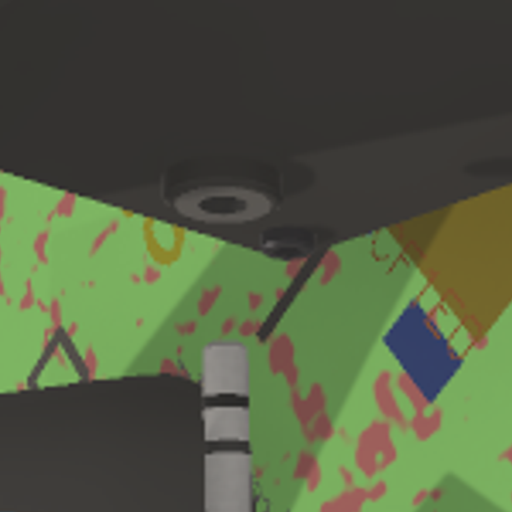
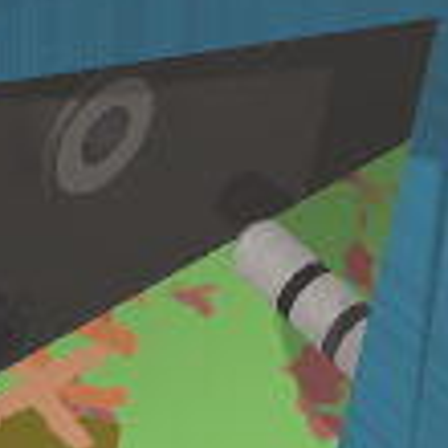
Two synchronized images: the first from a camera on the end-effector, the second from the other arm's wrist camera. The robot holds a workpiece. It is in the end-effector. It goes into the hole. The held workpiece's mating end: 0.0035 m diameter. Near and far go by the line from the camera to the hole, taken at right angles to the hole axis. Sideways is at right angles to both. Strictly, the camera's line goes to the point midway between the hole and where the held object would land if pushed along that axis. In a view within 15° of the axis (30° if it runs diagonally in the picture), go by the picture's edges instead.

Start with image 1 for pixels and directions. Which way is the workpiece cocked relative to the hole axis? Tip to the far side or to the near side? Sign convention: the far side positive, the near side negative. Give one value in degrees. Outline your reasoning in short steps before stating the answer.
If it were straight, the workpiece would be seen about 74° from end-on
It's seen about 80° from end-on
Its rear end leans 80 - 74 = 6° to the far side, so its tip points to the near side
Answer: -6
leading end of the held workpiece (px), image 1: (225, 343)
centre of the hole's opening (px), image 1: (223, 204)
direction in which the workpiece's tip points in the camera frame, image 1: [-0.02, -1.00, -0.01]
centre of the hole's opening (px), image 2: (105, 135)
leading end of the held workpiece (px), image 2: (248, 240)
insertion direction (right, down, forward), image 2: [-0.68, -0.44, 0.59]
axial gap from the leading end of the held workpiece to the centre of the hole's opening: 11.0 mm
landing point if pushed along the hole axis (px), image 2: (105, 135)
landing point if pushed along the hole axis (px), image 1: (223, 204)
